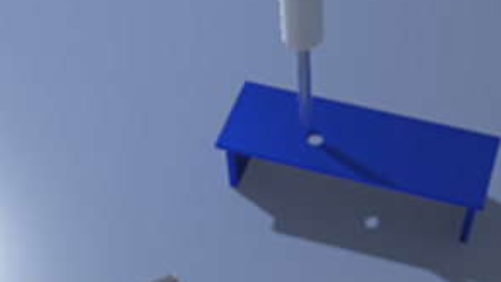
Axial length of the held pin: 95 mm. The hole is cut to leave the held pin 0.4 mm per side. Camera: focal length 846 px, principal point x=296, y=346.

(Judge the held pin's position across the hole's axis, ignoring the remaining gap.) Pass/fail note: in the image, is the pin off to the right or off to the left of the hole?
Off to the left

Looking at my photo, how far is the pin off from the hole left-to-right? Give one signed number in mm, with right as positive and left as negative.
-3.0 mm

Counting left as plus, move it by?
-3.0 mm

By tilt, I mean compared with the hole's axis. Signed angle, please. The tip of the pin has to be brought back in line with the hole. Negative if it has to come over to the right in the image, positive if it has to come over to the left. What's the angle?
2°
